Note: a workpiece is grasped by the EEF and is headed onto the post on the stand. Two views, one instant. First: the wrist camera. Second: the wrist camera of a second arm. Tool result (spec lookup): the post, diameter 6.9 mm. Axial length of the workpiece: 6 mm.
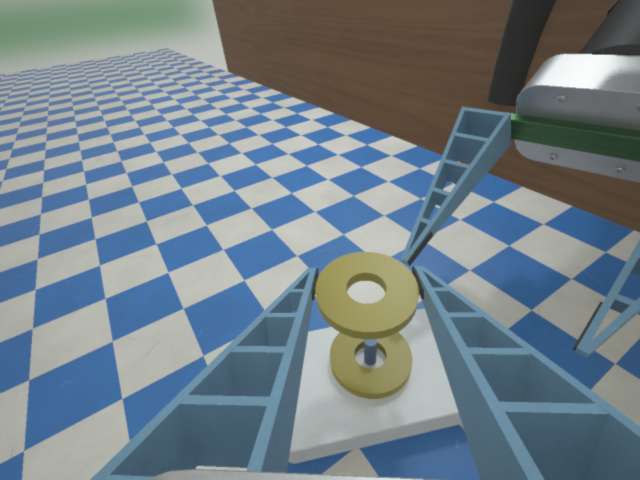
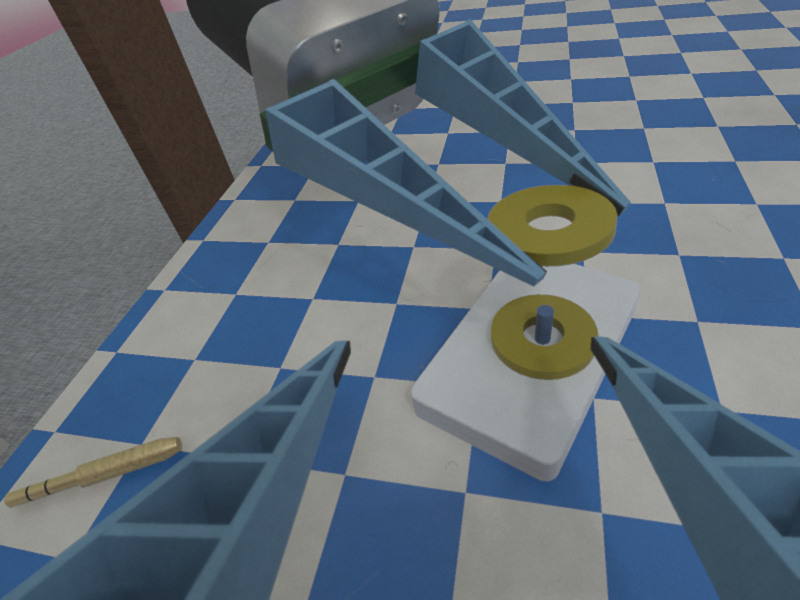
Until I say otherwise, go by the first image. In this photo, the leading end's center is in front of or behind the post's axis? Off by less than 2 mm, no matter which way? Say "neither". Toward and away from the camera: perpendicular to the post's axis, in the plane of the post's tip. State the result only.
In front
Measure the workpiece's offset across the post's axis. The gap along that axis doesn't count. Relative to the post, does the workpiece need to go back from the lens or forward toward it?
Back from the lens, 4 mm.
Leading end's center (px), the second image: (549, 229)
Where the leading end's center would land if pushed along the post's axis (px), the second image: (542, 302)
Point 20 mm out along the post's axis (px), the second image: (549, 275)
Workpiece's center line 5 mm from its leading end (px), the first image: (366, 288)
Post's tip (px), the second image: (545, 310)
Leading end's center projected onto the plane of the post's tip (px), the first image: (365, 346)
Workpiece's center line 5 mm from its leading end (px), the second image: (549, 217)
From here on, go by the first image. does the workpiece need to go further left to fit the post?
no
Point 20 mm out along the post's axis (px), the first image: (371, 316)
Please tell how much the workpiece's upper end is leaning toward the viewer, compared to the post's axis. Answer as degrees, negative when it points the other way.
4
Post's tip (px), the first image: (370, 340)
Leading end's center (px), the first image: (366, 295)
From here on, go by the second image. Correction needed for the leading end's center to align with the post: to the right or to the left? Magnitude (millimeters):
2 mm right
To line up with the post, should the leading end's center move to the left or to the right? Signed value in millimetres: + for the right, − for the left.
2
